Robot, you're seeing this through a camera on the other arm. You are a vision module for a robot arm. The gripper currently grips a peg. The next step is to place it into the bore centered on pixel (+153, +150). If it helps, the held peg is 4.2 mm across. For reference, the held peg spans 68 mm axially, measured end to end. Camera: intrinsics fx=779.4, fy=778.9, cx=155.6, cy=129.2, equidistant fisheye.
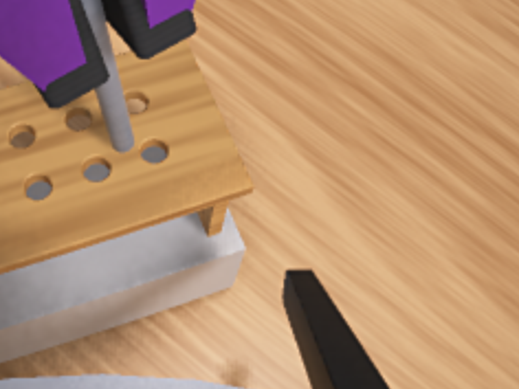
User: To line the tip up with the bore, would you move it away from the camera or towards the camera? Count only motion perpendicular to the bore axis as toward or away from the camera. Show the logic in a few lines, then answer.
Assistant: Tip at [122, 141], bore at [153, 150]
Gap along the axis ≈ 0.5 mm
Pushed straight in, it lands at [122, 143]
Its miss has a component of 7.4 px away from the camera
Scale that way ≈ 5.07 px/mm
Offset = 7.4 / 5.07 = 1.5 mm
Answer: Towards
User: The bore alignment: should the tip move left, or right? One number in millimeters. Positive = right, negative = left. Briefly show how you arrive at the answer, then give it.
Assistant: Tip at [122, 141], bore at [153, 150]
Gap along the axis ≈ 0.5 mm
Pushed straight in, it lands at [122, 143]
Its miss has a component of 31.0 px left
Scale that way ≈ 5.75 px/mm
Offset = 31.0 / 5.75 = 5.4 mm
Answer: 5.4
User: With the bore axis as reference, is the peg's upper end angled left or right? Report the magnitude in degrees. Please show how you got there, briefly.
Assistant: Tip at [122, 141]
30 mm back along its center line: [97, 49]
If it were straight, that would be at [118, 40]
The difference has a component of 20.4 px left
At about 7.11 px/mm, that's 20.4 / 7.11 = 2.9 mm
Its upper end leans asin(2.9 / 30) = 6° that way, so its tip points right
Answer: 6 deg left
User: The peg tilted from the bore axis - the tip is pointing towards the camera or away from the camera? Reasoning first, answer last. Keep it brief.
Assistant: Tip at [122, 141]
30 mm back along its center line: [97, 49]
If it were straight, that would be at [118, 40]
The difference has a component of 7.9 px towards the camera
At about 5.78 px/mm, that's 7.9 / 5.78 = 1.4 mm
Its upper end leans asin(1.4 / 30) = 3° that way, so its tip points away from the camera
Answer: Away
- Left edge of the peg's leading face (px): [110, 142]
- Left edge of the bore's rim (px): [140, 150]
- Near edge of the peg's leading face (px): [122, 152]
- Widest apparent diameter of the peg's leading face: 24 px
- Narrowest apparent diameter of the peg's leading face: 21 px
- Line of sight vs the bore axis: 28 deg
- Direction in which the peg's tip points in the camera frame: [0.08, 0.45, 0.89]
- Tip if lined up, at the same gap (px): [153, 148]
